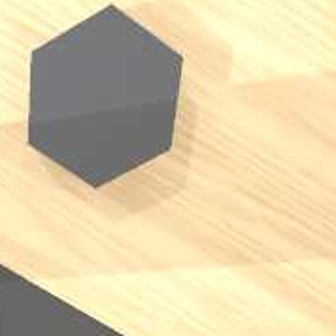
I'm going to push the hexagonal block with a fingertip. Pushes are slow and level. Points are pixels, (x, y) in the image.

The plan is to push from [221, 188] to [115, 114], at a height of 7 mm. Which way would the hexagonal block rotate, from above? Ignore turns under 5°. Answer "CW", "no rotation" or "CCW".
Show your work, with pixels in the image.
In the image, it goes mostly left.
The center of mass is at [99, 101].
The push's line passes through the center of mass.
Pushing left, through the center of mass, slides it with almost no turn.
Answer: no rotation
